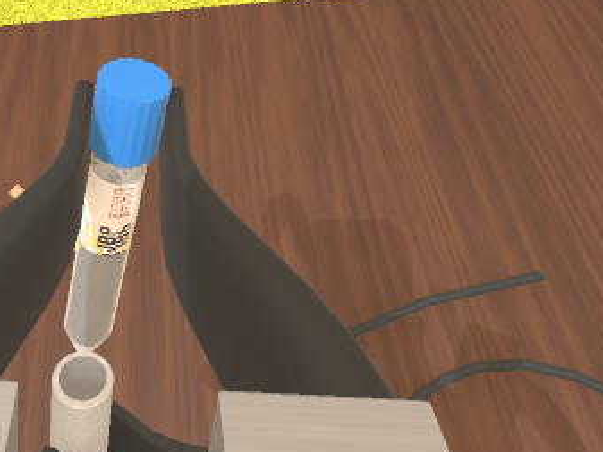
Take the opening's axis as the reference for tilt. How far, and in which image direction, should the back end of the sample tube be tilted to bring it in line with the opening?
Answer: 5° to the left

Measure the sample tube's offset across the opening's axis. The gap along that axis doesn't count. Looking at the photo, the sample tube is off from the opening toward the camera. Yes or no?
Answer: Yes

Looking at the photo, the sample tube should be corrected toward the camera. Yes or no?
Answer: No

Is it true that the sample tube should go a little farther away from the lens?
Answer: Yes

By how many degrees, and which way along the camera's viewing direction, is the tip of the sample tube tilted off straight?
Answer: 4° away from the camera

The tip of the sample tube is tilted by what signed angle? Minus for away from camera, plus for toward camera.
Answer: -4°

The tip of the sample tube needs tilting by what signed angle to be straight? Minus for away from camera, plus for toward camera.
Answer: +4°
